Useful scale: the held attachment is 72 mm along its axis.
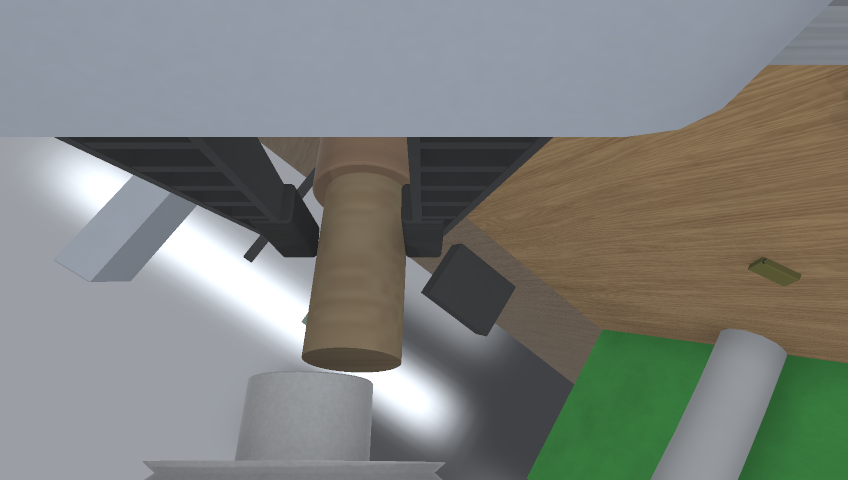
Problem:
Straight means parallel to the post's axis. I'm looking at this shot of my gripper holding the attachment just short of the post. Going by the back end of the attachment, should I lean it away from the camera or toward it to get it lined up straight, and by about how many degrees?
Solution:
Toward the camera, 2°

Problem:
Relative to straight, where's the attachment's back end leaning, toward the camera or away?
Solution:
It's leaning away from the camera.

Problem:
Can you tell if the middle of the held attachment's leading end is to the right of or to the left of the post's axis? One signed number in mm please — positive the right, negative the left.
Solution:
-8

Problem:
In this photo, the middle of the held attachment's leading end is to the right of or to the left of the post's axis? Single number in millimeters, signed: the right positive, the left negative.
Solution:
-8

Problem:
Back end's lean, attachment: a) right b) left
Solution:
a

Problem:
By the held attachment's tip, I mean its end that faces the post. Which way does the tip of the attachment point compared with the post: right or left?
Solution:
Left

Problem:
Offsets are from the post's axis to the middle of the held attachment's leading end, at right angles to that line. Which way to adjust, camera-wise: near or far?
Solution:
Near.

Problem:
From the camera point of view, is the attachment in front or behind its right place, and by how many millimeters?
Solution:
Behind, 2 mm

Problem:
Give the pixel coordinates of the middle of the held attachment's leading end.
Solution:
(312, 382)

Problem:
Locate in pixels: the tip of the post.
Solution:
(352, 361)

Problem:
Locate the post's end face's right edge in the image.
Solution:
(400, 364)

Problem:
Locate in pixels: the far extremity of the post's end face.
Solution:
(349, 372)

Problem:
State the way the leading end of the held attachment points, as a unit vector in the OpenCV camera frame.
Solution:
[0.00, -0.90, 0.44]

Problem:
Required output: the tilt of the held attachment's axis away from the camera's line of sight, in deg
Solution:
81 degrees

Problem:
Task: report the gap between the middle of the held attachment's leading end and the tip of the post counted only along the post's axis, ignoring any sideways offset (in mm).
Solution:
5 mm

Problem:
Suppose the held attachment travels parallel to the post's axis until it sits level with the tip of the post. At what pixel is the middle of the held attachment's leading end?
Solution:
(315, 360)
